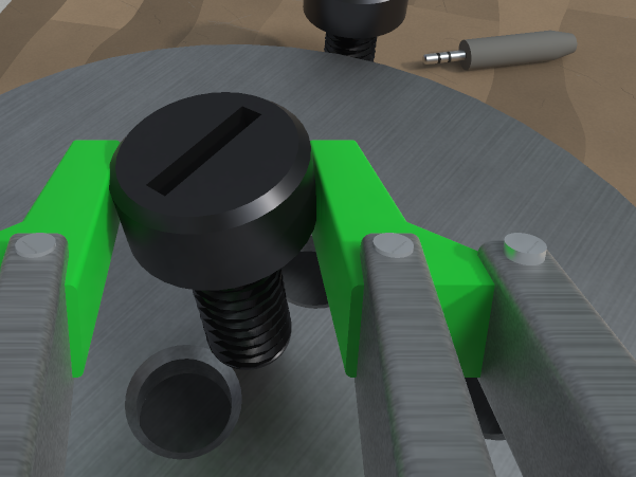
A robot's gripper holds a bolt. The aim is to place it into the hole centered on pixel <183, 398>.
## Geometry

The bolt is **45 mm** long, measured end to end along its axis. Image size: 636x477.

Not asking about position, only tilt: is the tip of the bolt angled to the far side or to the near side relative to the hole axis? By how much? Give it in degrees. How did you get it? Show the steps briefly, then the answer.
If it were straight, the bolt would be seen about 30° from end-on
It's seen about 36° from end-on
Its top leans 36 - 30 = 6° to the far side, so its tip points to the near side
So: 6° to the near side

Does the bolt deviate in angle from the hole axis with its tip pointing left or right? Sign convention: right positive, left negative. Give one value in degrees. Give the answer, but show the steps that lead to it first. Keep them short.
Tip at (249, 333)
30 mm back along its center line: (223, 220)
If it were straight, that would be at (248, 231)
The difference has a component of 23.8 px left
At about 6.35 px/mm, that's 23.8 / 6.35 = 3.7 mm
Its top leans asin(3.7 / 30) = 7° that way, so its tip points right
So: +7

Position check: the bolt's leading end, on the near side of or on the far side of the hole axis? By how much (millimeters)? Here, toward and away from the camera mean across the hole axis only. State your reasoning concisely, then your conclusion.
Tip at (249, 333), hole at (183, 398)
Gap along the axis ≈ 7.2 mm
Pushed straight in, it lands at (249, 353)
Its miss has a component of 39.3 px to the far side
Scale that way ≈ 5.13 px/mm
Offset = 39.3 / 5.13 = 7.7 mm
So: 7.7 mm to the far side
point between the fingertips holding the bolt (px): (214, 175)
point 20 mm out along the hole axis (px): (175, 341)
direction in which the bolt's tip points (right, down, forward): [0.17, 0.79, 0.59]
